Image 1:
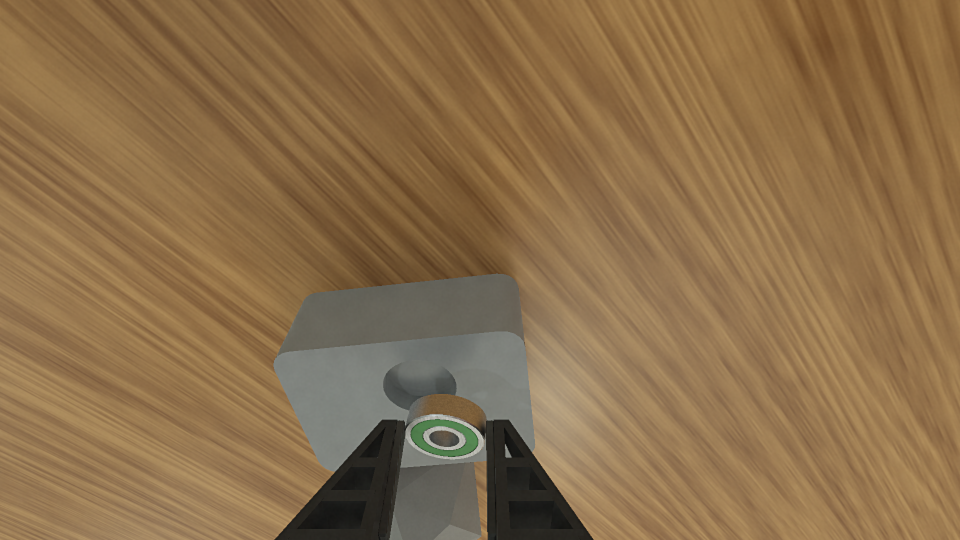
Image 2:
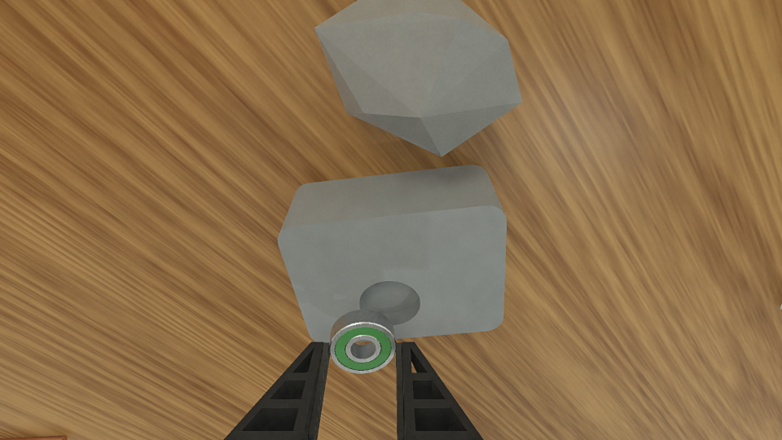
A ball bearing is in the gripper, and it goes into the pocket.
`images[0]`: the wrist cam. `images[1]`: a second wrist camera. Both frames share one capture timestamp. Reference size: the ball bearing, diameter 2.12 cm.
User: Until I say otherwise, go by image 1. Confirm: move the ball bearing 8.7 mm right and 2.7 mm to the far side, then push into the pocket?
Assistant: Not yet. That move goes the wrong way. Tilt the ball bearing's tail end 5° right and 8° to the near side, pivoting on its leading end. Shift the ball bearing 8.7 mm left and 2.7 mm to the far side. Then slide it straight in.
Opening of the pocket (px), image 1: [419, 387]
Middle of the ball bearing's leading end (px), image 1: [447, 417]
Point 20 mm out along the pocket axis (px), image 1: [412, 444]
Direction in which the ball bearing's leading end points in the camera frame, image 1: [0.10, -0.65, 0.75]
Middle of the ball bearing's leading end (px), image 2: [362, 335]
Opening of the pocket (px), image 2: [389, 304]
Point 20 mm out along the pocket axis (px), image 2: [389, 350]
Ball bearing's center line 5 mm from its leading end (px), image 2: [363, 346]
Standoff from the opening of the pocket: 12.6 mm
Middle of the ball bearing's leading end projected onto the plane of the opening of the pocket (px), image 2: [364, 307]
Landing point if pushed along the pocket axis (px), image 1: [450, 383]
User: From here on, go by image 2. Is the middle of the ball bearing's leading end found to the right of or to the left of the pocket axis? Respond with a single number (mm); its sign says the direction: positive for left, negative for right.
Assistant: +8.9
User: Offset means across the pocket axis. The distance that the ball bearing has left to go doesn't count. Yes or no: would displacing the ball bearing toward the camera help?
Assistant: Yes
